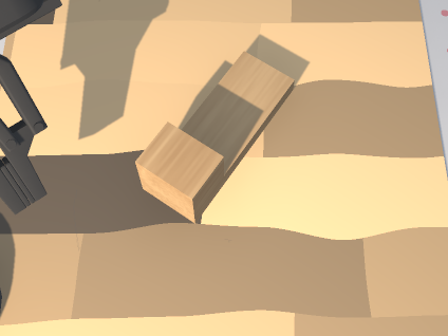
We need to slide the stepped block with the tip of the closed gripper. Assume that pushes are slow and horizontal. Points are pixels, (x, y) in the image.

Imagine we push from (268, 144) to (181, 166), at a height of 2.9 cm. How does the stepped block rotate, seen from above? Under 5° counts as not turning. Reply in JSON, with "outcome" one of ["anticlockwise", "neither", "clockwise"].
{"outcome": "clockwise"}
